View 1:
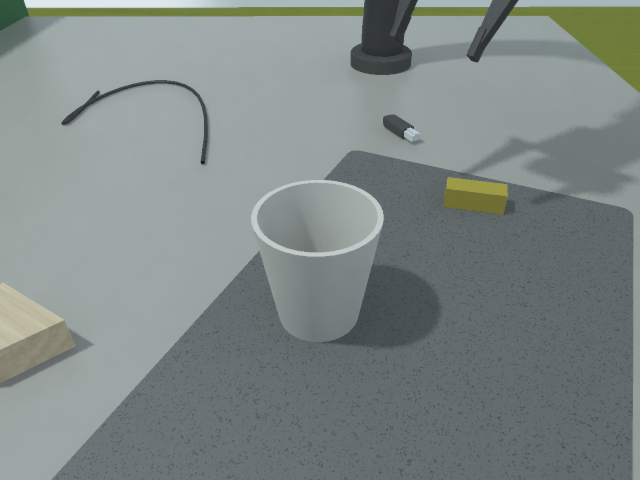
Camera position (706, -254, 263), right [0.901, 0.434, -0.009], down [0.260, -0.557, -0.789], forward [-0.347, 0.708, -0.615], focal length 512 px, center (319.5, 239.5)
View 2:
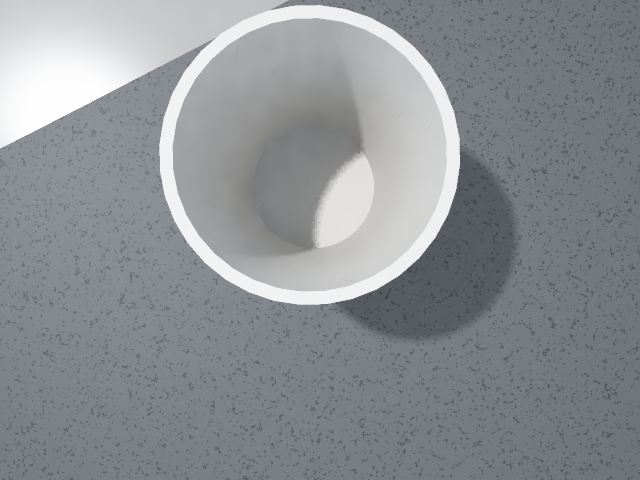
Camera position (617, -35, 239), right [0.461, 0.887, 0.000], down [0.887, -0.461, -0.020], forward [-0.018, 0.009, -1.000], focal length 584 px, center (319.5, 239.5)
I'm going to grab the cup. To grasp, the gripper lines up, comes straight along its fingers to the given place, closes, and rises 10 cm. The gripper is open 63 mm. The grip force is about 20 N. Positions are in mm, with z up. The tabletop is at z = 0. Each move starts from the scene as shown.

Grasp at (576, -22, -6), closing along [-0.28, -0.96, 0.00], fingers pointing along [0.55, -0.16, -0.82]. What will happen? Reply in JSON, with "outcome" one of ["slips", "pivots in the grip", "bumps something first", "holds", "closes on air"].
{"outcome": "bumps something first"}

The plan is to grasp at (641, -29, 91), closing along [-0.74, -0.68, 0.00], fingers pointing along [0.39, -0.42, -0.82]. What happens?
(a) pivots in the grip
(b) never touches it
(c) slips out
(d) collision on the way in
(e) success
b

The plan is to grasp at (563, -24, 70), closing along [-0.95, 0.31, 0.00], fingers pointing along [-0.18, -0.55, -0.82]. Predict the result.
It's held firmly, and lifts cleanly.
